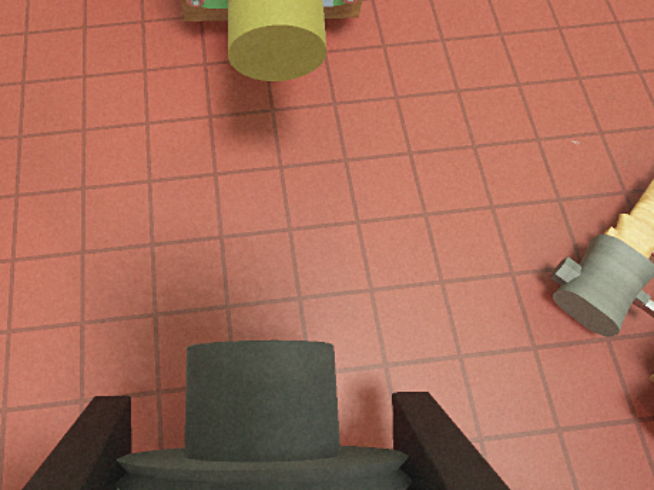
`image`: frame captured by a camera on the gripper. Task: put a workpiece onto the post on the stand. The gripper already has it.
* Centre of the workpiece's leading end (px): [260, 346]
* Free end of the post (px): [277, 55]
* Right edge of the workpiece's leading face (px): [333, 344]
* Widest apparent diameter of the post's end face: 99 px
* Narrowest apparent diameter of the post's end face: 56 px
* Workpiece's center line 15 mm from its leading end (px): [261, 432]
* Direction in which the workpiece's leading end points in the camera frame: [-0.01, -0.93, 0.37]
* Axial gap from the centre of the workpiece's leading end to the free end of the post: 0.0533 m
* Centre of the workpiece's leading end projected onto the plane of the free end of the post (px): [256, 104]
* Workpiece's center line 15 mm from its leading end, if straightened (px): [261, 432]
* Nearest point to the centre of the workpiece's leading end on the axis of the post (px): [287, 327]

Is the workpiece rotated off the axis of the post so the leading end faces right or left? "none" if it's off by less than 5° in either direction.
none

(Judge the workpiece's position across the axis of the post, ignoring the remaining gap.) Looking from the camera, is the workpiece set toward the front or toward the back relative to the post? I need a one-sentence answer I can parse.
It is set toward the back.

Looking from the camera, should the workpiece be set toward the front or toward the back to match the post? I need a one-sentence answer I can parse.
It should be set toward the front.

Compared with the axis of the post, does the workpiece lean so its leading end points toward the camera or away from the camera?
Toward

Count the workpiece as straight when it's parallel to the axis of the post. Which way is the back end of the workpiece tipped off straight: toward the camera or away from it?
The back end is tipped away from the camera.
